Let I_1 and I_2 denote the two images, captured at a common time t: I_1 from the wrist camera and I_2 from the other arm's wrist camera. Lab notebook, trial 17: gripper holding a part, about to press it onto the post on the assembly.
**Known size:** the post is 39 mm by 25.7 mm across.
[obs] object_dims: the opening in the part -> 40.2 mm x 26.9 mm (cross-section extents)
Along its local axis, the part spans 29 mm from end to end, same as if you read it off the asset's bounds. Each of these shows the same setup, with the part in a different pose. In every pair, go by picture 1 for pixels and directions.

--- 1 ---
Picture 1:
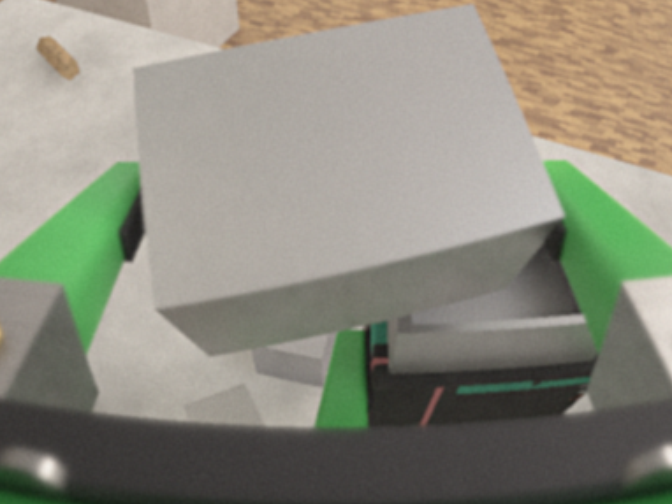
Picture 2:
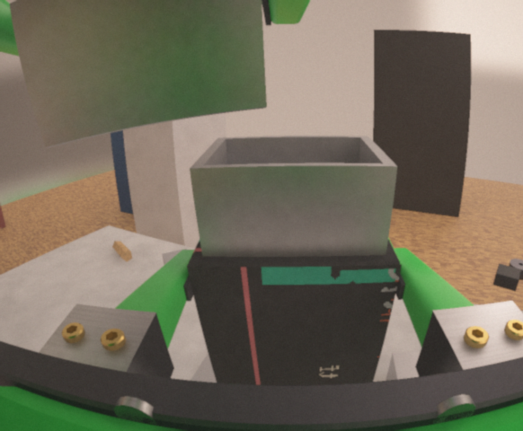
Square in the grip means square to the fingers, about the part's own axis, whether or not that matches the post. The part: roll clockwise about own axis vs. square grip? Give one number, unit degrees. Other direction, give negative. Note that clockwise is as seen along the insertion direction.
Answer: -13

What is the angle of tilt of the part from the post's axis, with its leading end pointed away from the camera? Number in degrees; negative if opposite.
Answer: 11

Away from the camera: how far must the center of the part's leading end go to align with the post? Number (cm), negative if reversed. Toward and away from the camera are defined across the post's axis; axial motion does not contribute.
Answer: 0.9
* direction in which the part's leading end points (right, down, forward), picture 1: [0.01, 0.54, 0.84]

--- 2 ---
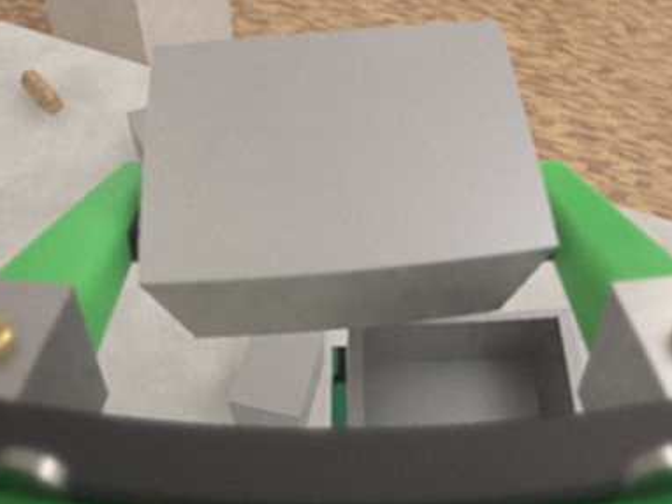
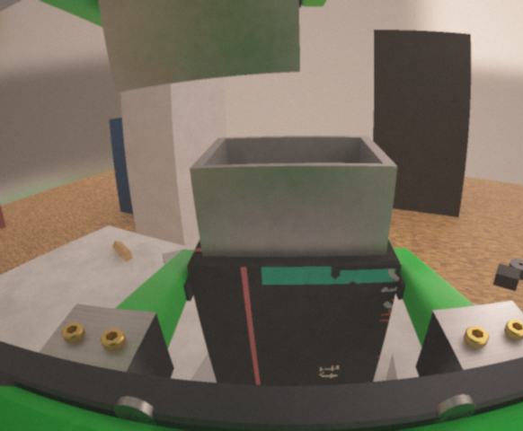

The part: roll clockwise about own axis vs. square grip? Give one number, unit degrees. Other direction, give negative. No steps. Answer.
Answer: -5

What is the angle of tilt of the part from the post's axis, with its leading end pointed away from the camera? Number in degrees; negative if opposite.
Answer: 12

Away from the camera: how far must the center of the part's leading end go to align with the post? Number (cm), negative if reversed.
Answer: -1.2
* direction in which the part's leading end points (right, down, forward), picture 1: [0.01, 0.54, 0.84]

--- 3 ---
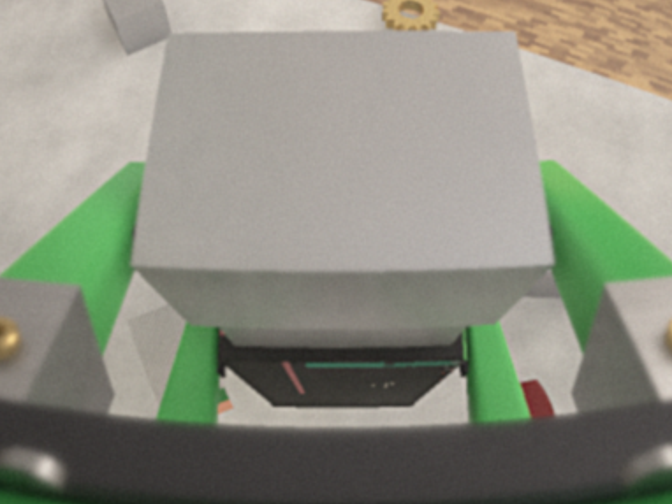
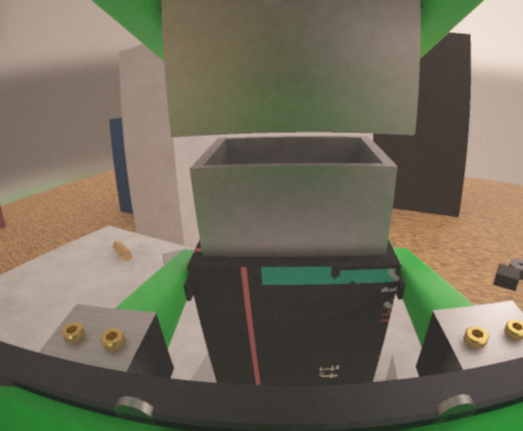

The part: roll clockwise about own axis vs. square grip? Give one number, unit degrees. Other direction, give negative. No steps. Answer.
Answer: 0

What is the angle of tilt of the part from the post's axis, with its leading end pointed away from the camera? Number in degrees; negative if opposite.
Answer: 0

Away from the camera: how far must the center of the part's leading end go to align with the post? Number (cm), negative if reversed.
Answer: 0.0
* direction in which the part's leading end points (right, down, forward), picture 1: [0.01, 0.54, 0.84]

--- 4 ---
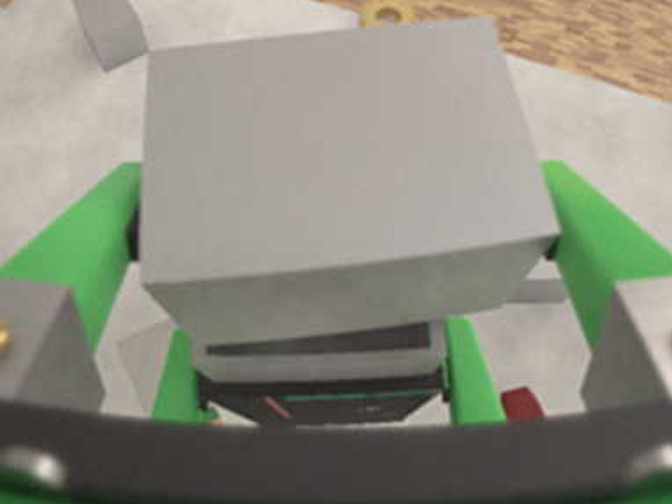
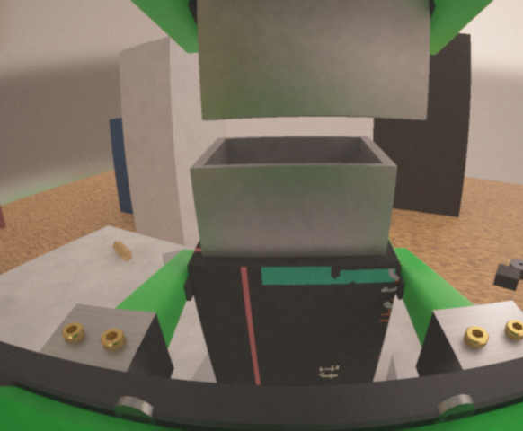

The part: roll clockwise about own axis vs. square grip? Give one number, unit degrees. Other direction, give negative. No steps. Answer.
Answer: -7

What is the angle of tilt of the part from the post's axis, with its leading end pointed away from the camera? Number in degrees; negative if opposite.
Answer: -2

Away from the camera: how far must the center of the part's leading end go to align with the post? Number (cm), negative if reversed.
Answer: -0.5
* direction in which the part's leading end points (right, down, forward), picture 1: [0.01, 0.57, 0.82]
